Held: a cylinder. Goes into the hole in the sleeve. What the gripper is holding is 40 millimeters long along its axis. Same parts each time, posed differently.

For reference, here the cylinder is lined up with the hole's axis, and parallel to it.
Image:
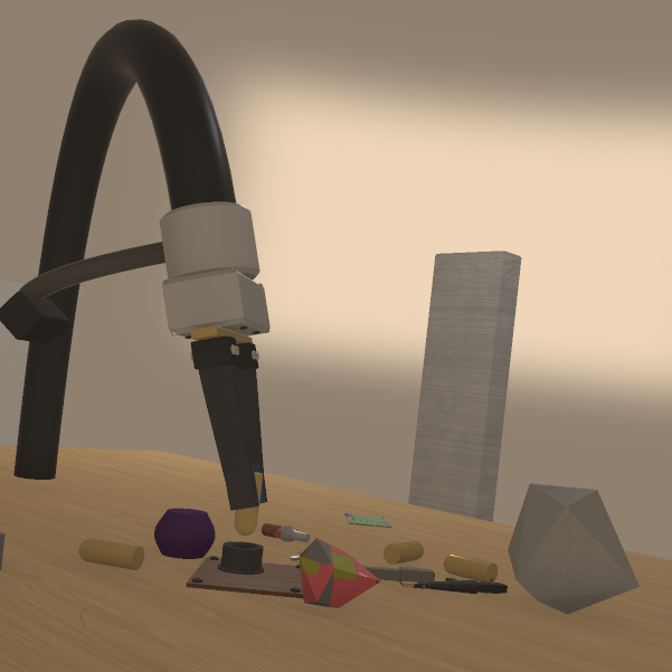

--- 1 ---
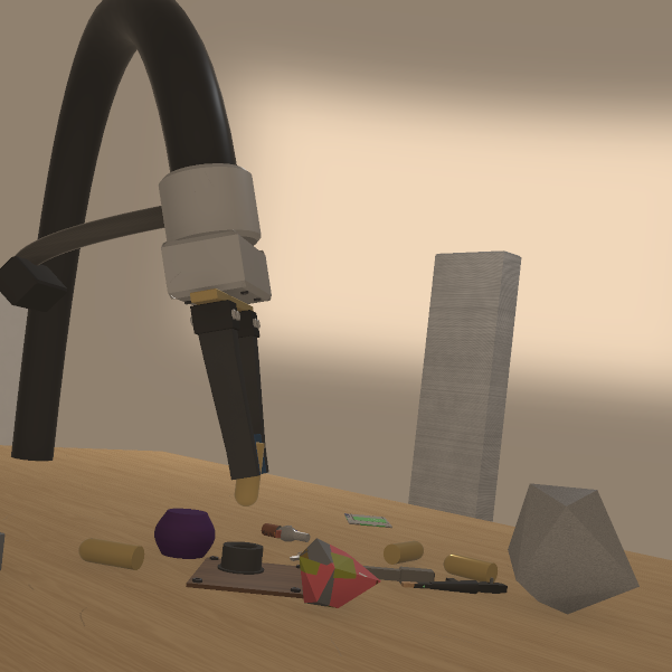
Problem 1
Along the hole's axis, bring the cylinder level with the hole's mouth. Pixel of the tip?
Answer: (240, 549)
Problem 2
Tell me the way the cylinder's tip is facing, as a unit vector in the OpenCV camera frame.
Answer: [-0.12, 0.99, -0.01]

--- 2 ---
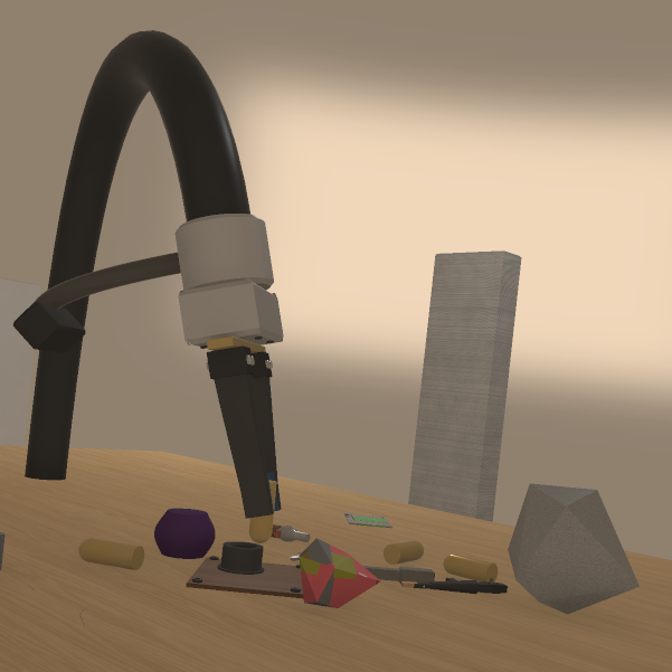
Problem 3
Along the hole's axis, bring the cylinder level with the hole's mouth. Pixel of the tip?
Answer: (259, 545)
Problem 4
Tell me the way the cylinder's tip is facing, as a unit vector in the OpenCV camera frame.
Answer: [-0.09, 1.00, 0.01]

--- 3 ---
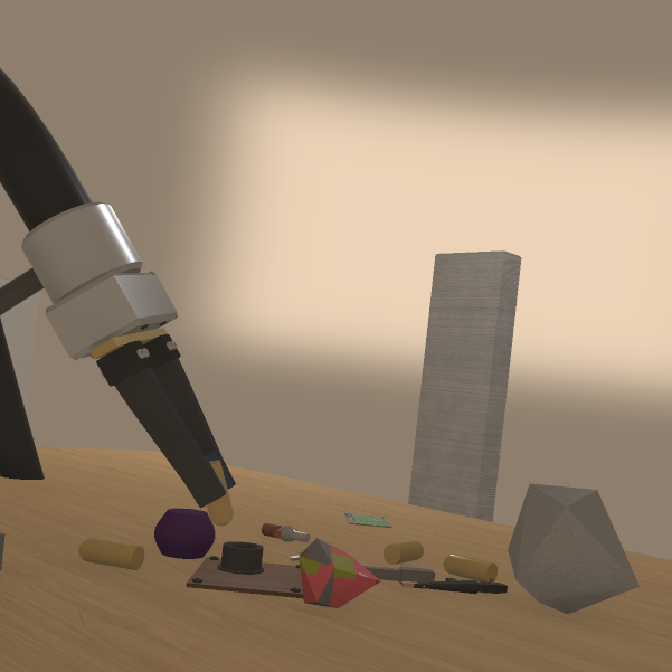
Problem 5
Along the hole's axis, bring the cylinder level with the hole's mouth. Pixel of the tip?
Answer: (222, 546)
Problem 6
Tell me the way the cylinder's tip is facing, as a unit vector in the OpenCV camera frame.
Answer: [0.23, 0.97, 0.12]
